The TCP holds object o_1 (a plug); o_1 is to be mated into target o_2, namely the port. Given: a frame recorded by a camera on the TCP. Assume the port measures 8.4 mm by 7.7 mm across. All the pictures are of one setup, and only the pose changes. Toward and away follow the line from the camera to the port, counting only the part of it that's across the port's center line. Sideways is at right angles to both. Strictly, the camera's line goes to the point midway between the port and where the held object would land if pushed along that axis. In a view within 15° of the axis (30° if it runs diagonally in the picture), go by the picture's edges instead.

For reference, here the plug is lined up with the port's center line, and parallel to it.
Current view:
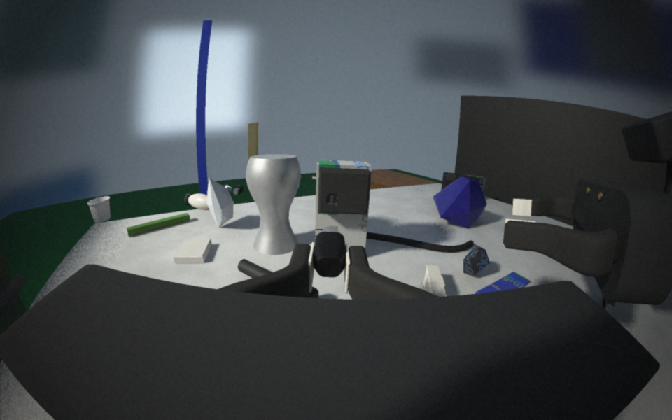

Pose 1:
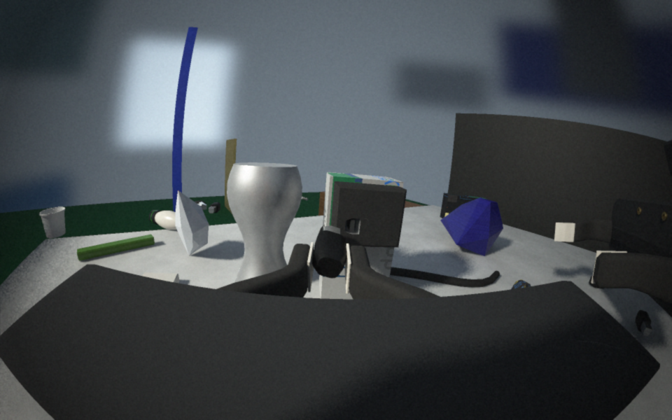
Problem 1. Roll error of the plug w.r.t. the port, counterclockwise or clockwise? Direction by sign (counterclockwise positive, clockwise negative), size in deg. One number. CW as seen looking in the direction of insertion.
-14

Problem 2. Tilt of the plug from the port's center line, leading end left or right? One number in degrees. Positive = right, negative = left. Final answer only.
+7
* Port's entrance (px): [352, 226]
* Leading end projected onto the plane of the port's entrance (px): [329, 230]
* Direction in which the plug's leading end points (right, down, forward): [-0.01, -0.31, 0.95]

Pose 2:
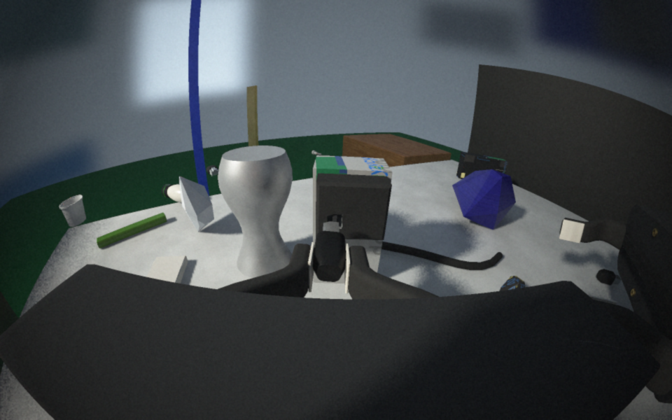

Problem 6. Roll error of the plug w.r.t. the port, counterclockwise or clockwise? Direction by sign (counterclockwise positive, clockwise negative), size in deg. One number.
-4

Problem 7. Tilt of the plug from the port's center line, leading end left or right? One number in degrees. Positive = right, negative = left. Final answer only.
0
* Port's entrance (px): [334, 221]
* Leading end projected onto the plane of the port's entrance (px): [330, 220]
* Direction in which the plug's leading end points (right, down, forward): [0.00, -0.45, 0.89]

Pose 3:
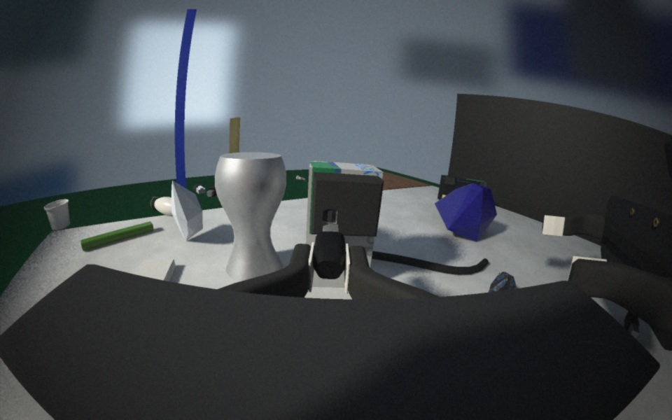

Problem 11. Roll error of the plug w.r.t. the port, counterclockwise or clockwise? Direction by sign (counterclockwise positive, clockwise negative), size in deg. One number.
+2

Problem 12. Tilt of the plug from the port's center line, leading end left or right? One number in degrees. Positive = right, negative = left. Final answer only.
+4
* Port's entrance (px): [329, 216]
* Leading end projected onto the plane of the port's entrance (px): [329, 221]
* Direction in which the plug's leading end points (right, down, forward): [-0.01, -0.36, 0.93]

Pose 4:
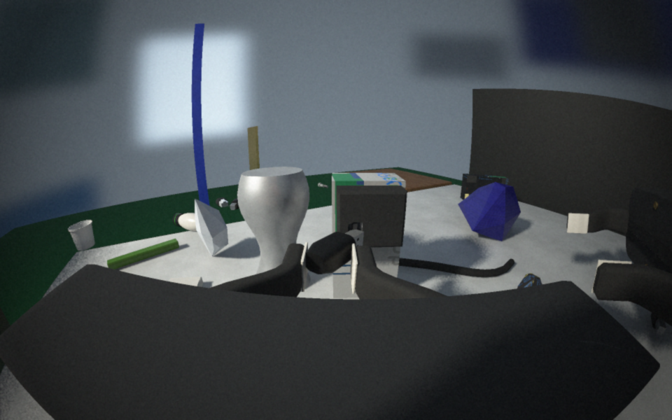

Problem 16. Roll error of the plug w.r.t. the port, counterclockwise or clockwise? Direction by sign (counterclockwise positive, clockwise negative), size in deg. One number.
-3

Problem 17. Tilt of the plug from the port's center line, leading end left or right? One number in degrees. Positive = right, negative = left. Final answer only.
+33
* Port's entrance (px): [355, 229]
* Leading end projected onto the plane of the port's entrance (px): [354, 227]
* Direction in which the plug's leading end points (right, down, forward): [0.56, -0.21, 0.80]

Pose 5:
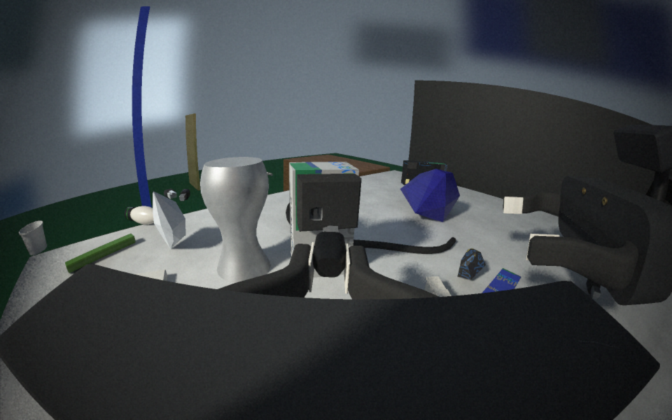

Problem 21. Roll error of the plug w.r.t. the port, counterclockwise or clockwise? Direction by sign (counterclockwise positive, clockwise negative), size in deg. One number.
0

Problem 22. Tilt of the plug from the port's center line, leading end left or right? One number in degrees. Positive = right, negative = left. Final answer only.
+11
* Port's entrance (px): [315, 214]
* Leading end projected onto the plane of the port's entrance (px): [319, 212]
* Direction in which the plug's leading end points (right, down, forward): [-0.01, -0.31, 0.95]

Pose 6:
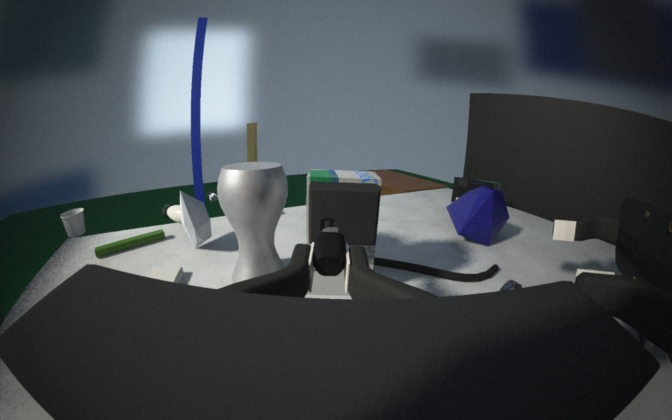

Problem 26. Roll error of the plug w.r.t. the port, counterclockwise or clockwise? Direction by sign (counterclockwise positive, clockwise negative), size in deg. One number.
0

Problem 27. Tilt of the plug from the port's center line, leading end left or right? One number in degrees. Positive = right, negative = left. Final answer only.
0
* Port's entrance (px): [326, 225]
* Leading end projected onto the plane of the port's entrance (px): [330, 226]
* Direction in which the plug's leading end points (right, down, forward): [-0.01, -0.27, 0.96]

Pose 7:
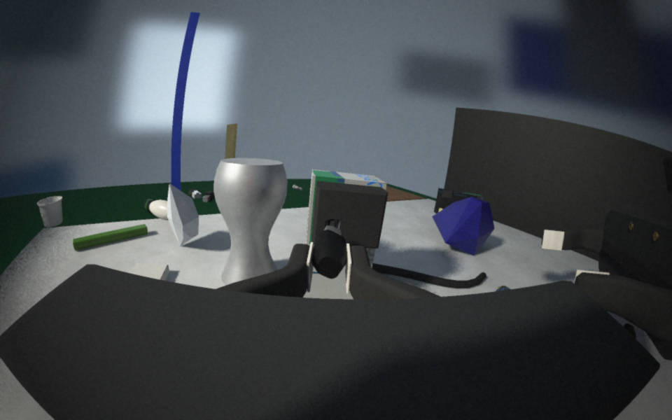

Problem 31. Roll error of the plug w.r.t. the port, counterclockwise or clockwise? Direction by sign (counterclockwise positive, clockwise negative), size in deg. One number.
-23

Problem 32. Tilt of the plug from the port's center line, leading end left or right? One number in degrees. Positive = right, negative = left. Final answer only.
+5
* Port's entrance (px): [332, 226]
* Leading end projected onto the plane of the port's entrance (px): [329, 227]
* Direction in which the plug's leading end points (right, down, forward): [-0.01, -0.31, 0.95]
